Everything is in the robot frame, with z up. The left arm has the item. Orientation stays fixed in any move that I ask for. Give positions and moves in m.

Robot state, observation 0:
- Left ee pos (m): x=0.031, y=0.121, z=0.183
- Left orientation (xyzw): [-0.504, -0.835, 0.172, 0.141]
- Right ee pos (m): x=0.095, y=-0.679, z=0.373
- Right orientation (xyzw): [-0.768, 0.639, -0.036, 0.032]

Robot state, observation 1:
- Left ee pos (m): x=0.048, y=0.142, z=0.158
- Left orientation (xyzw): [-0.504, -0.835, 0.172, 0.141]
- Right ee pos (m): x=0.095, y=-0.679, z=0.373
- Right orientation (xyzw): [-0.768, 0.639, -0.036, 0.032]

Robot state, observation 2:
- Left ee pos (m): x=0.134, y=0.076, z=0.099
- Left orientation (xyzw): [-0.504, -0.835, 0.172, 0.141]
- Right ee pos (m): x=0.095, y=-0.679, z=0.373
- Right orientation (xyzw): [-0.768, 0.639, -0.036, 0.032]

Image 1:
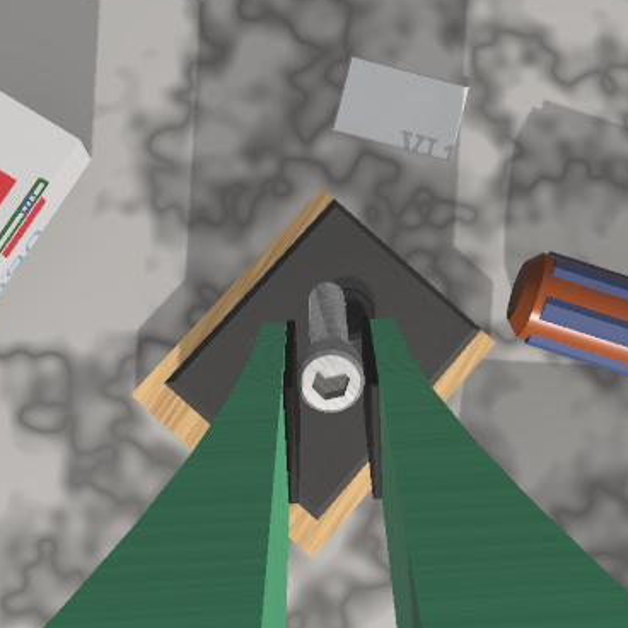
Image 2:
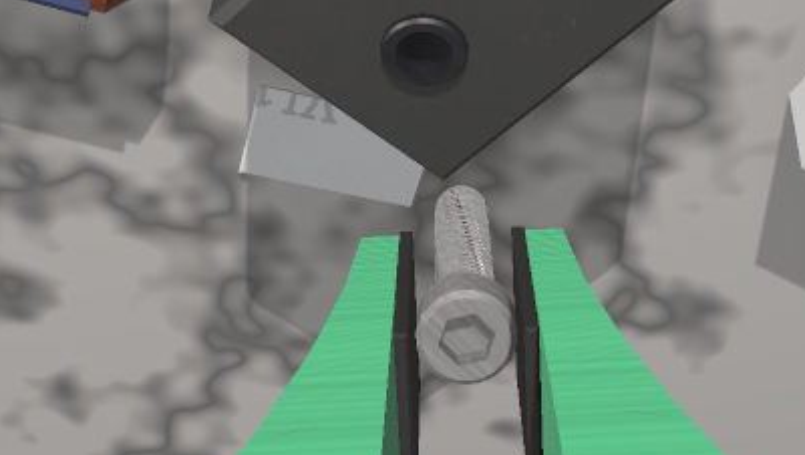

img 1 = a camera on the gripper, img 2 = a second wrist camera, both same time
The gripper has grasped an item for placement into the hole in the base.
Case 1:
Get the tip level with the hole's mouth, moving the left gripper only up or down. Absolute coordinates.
x=0.134, y=0.076, z=0.071

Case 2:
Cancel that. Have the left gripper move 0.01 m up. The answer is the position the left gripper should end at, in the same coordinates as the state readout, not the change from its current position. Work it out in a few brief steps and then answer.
Now at x=0.134, y=0.076, z=0.099
Move by x=0.000, y=0.000, z=0.010
x: 0.134 + 0.000 = 0.134
y: 0.076 + 0.000 = 0.076
z: 0.099 + 0.010 = 0.109
=> x=0.134, y=0.076, z=0.109
